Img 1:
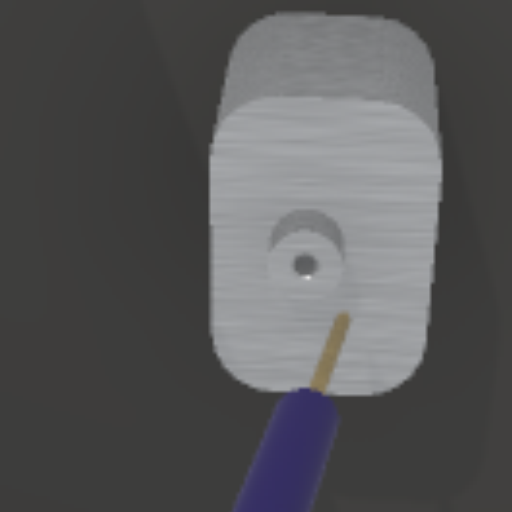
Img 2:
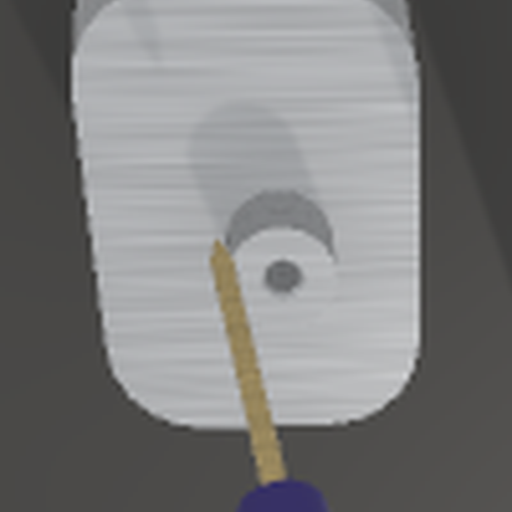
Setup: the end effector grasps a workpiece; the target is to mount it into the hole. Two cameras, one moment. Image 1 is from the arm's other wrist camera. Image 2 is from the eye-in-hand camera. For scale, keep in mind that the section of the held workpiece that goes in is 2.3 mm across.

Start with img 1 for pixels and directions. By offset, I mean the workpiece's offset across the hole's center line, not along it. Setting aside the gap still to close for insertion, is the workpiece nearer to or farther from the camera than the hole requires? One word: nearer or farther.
farther
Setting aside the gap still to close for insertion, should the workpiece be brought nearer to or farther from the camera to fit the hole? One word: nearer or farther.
nearer
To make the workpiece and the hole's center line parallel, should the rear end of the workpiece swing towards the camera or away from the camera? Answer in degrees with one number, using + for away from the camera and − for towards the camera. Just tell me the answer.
7
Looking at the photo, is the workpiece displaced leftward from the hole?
No
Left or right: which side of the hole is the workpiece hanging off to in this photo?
right
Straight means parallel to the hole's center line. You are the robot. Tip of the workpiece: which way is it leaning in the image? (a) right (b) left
a
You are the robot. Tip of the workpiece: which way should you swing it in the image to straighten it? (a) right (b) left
b
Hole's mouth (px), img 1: (305, 266)
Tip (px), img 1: (345, 312)
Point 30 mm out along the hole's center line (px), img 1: (296, 371)
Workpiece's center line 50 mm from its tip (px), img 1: (291, 458)
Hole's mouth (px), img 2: (282, 279)
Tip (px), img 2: (216, 239)
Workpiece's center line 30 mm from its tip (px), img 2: (266, 449)
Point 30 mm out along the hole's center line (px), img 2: (296, 454)
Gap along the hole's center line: 2.4 mm
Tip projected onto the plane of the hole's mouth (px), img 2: (216, 226)
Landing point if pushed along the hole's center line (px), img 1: (346, 304)
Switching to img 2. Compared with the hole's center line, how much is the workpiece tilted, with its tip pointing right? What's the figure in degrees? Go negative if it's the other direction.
-7
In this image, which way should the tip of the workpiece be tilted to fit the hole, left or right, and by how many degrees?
Right, 7 degrees
